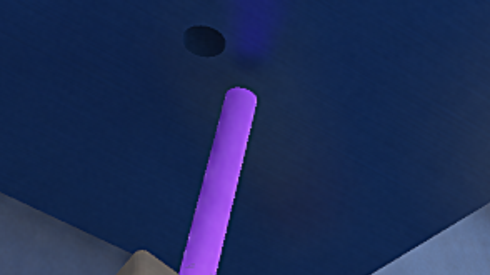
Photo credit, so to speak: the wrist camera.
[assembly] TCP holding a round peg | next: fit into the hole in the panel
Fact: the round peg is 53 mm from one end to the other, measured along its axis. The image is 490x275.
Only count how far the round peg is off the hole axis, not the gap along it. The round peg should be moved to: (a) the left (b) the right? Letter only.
a
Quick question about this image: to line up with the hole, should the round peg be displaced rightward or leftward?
It should be displaced leftward.
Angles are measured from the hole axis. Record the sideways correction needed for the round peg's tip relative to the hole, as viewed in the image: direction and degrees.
Left, 2.2°
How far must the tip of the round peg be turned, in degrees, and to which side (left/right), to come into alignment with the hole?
2.2 degrees, left
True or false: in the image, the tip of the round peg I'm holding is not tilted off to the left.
True
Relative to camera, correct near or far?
Near
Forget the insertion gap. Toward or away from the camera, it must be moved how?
Toward the camera
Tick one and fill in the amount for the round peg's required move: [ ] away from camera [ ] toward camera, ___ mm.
Toward camera, 5.7 mm
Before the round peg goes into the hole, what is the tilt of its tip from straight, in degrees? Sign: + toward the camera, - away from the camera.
+3.7°
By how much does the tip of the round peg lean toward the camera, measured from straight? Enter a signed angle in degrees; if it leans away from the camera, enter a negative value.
3.7°
